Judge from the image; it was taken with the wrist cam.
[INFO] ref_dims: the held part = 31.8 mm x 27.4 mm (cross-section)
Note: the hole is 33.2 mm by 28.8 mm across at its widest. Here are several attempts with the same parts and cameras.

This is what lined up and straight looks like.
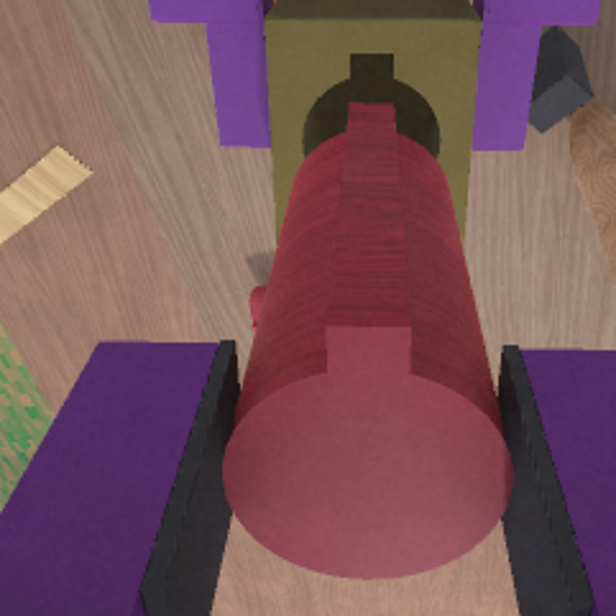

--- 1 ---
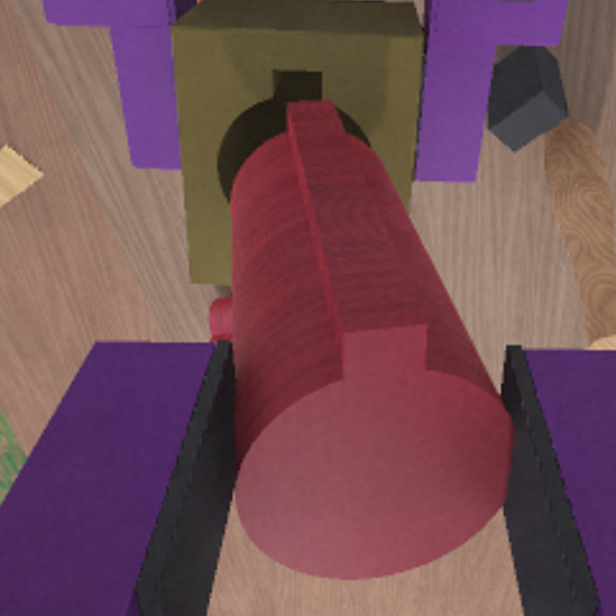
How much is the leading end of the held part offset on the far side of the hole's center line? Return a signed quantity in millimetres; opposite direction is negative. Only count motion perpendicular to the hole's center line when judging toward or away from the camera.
0.8
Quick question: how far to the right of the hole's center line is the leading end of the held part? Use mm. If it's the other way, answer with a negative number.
3.8
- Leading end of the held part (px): [312, 202]
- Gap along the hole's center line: 9.2 mm

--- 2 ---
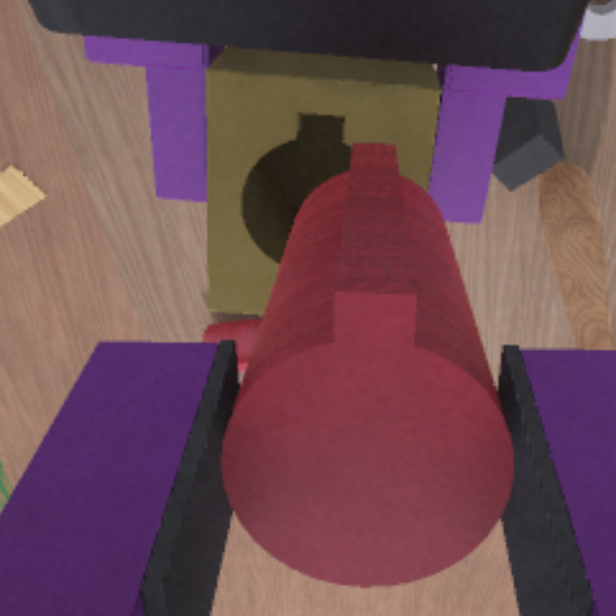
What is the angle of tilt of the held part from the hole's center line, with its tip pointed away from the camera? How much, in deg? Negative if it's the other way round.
6.6
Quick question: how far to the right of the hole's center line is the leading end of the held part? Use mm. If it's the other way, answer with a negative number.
10.4
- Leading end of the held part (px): [369, 244]
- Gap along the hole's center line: 13.2 mm
